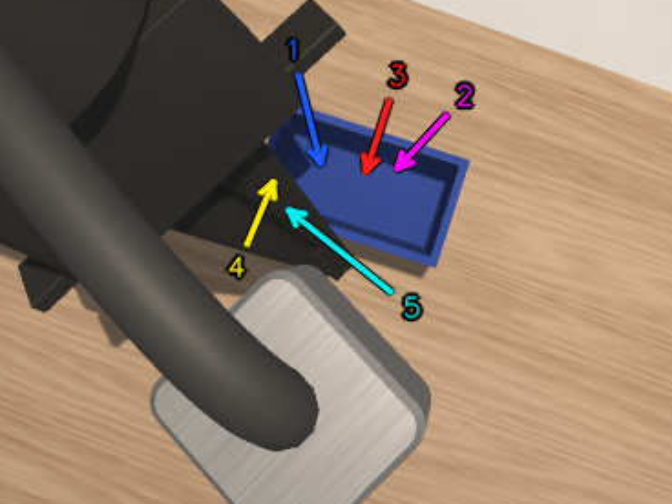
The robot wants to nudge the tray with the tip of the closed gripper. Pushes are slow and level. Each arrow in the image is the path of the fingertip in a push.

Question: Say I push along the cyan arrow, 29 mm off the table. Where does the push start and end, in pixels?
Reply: From (391, 292) to (288, 210)

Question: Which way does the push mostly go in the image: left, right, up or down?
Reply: left

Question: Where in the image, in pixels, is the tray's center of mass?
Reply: (362, 183)

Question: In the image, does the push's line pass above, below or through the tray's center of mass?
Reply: Below it

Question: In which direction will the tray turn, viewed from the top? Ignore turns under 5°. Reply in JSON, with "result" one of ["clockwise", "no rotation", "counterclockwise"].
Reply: {"result": "clockwise"}
